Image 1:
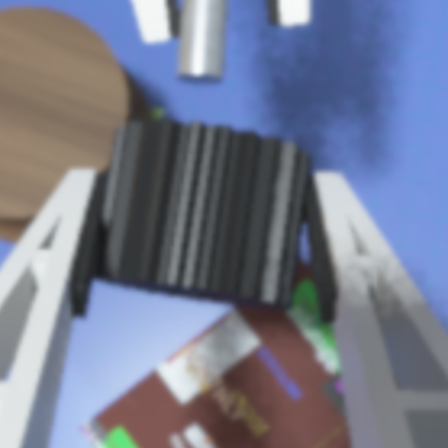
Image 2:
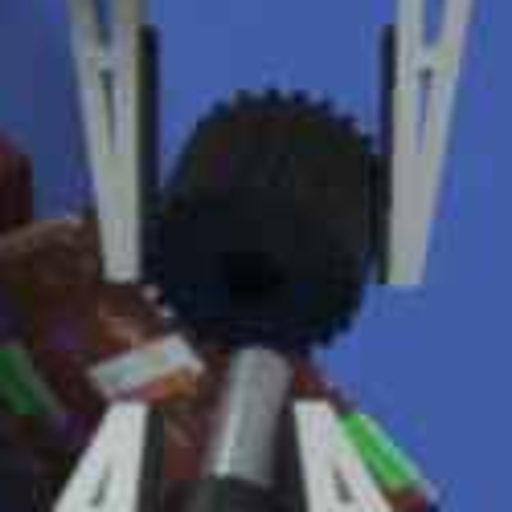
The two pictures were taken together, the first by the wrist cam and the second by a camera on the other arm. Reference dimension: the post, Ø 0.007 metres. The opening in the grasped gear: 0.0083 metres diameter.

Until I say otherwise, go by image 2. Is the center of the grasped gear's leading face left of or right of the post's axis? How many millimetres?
3.7 mm left

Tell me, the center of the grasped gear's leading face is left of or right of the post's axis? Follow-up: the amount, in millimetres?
3.7 mm left

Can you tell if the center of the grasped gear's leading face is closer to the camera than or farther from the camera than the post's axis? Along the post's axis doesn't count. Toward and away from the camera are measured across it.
Closer

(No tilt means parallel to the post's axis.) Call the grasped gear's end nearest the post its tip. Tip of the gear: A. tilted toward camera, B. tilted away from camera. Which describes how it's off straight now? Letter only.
B

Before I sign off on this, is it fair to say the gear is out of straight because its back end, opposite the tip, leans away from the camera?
No

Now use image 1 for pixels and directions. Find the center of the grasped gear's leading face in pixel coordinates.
(213,145)

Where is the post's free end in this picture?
(200,79)

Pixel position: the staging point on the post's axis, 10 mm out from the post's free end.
(195,146)

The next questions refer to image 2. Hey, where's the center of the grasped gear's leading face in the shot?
(248,277)

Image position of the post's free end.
(258,371)

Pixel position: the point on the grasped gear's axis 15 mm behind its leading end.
(276,204)

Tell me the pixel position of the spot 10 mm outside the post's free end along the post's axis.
(271,317)

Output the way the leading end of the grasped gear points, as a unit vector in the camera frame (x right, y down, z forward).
[-0.24, 0.69, -0.68]

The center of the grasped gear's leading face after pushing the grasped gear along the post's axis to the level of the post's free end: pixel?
(234,334)

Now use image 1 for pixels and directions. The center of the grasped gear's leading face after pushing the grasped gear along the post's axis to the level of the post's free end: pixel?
(218,70)

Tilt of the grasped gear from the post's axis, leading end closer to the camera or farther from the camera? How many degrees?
1.7° farther

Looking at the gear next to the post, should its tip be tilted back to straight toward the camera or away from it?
Its tip should be tilted back toward the camera.
